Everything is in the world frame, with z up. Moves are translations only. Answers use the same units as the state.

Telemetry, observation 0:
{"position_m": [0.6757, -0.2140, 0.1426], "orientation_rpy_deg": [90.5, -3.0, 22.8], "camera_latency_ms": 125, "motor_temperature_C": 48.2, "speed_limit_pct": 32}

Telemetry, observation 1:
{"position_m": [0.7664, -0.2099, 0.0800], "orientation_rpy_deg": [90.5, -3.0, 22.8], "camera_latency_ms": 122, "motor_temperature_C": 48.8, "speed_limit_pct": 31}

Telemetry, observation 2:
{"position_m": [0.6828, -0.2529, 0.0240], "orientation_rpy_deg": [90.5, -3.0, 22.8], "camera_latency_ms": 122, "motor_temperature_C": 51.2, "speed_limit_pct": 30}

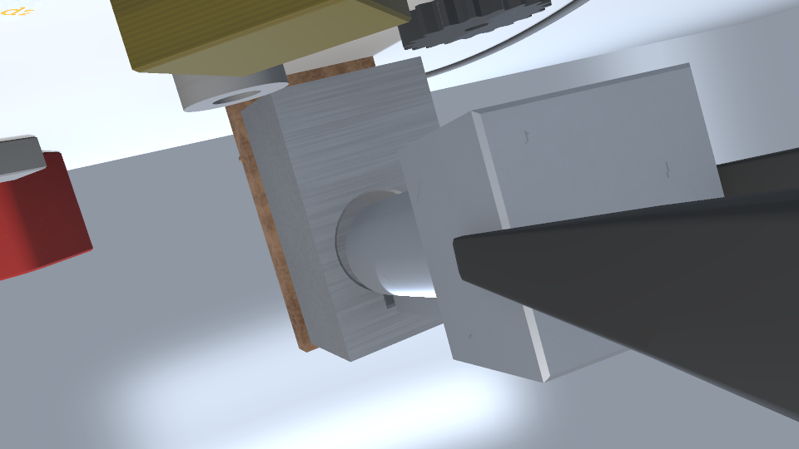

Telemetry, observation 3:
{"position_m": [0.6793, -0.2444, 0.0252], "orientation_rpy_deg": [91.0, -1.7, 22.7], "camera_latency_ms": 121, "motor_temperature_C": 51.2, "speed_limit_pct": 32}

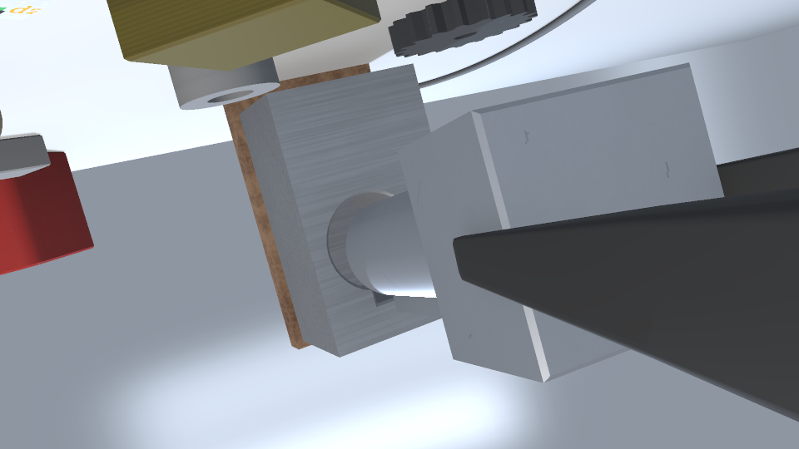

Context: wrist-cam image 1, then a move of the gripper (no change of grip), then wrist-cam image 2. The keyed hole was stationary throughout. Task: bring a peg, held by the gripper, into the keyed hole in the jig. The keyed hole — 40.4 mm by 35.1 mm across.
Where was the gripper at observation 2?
[0.6828, -0.2529, 0.0240]
